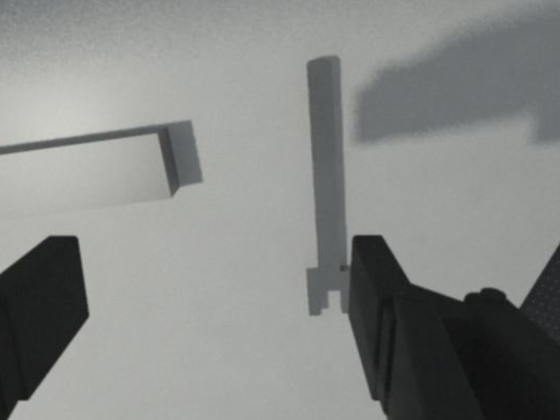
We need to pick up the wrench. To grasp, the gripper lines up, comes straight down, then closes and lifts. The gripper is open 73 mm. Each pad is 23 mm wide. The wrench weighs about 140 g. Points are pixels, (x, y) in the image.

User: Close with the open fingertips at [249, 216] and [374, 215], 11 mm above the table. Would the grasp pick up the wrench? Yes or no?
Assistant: No
